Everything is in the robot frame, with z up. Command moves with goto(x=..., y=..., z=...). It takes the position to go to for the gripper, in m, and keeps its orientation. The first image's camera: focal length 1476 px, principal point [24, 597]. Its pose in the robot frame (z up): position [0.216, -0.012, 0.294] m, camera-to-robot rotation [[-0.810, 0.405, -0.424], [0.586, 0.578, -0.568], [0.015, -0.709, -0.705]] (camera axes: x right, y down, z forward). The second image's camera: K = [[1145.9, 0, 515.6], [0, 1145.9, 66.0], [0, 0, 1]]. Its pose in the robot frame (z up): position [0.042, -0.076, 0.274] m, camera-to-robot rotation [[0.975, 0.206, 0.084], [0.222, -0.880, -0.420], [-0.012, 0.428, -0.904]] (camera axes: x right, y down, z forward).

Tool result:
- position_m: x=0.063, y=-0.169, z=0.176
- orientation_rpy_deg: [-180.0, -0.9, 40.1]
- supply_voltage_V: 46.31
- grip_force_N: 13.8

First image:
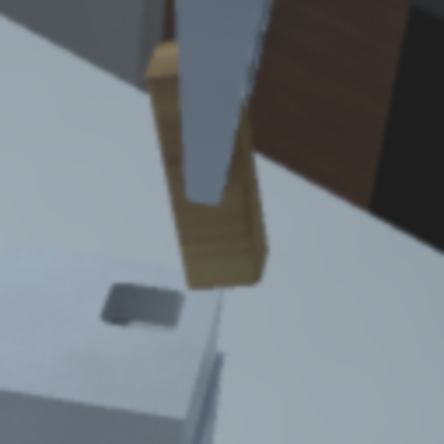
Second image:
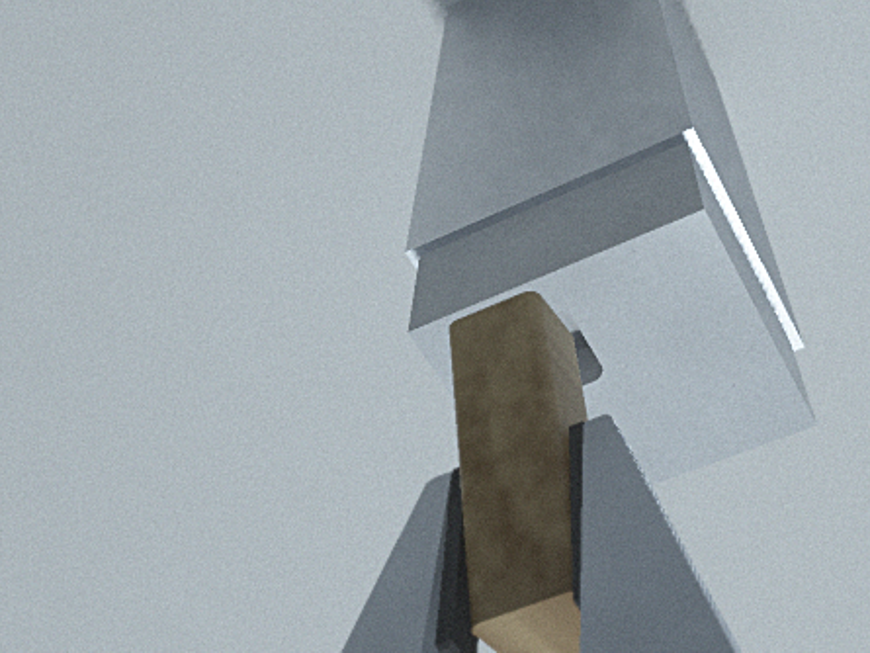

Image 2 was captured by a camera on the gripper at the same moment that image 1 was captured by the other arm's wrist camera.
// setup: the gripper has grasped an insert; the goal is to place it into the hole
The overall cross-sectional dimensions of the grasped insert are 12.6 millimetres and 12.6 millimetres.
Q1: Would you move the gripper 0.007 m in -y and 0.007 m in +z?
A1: goto(x=0.063, y=-0.176, z=0.183)
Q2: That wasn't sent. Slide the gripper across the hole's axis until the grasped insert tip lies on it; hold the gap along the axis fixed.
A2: goto(x=0.070, y=-0.182, z=0.176)
